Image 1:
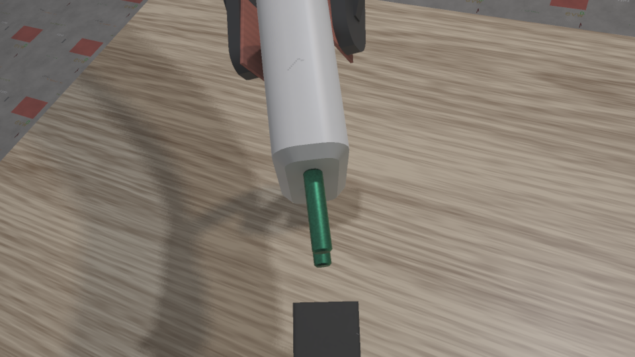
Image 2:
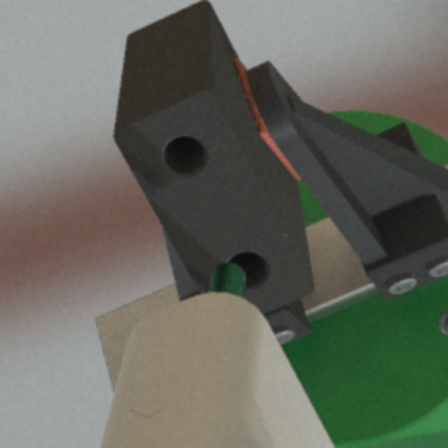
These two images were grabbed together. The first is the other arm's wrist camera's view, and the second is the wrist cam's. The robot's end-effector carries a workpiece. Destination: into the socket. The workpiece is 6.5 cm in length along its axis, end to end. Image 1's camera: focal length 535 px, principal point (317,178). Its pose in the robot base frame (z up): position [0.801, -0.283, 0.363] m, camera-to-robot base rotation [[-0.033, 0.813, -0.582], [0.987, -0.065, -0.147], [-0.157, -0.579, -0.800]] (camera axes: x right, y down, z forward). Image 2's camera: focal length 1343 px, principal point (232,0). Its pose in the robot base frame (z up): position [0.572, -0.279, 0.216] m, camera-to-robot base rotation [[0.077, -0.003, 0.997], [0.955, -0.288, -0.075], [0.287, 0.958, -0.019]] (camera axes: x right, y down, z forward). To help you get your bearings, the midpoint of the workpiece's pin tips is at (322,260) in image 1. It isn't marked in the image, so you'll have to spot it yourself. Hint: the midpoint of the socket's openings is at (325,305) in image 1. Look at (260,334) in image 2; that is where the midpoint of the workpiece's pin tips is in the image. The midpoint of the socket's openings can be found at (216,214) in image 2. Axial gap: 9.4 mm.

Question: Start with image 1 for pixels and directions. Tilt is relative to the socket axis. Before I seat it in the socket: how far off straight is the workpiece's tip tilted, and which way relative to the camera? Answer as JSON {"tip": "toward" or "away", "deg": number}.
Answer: {"tip": "toward", "deg": 2}
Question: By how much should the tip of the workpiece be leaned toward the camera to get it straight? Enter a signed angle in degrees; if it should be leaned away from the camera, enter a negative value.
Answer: -2°
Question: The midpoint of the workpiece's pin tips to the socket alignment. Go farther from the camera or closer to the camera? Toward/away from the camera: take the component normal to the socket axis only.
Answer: farther
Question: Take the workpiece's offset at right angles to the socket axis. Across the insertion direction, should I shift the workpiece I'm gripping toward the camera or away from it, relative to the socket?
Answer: I should shift it away from the camera.
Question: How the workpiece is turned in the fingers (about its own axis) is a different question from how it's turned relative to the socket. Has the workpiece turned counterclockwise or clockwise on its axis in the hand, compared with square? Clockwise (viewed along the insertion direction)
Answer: counterclockwise
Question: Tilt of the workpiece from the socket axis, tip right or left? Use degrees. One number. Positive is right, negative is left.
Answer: 6
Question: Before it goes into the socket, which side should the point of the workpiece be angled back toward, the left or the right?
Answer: It should be angled back toward the left.
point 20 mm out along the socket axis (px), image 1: (323,225)
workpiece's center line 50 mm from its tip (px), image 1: (299,66)
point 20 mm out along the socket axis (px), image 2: (218,294)
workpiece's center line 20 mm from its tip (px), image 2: (250,433)
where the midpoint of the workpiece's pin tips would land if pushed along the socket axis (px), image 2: (257,295)
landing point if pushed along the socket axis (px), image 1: (323,302)
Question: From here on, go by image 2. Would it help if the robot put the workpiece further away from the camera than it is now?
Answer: No
